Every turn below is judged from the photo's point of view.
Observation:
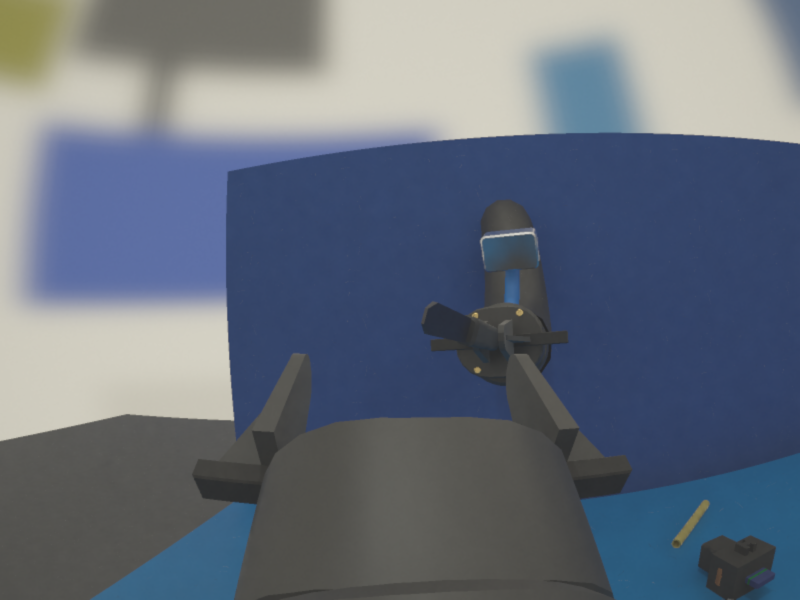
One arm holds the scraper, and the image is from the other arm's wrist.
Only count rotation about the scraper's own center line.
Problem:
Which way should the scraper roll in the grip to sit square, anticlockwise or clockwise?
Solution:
Anticlockwise

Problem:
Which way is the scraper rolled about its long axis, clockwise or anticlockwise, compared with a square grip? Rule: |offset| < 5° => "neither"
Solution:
Clockwise
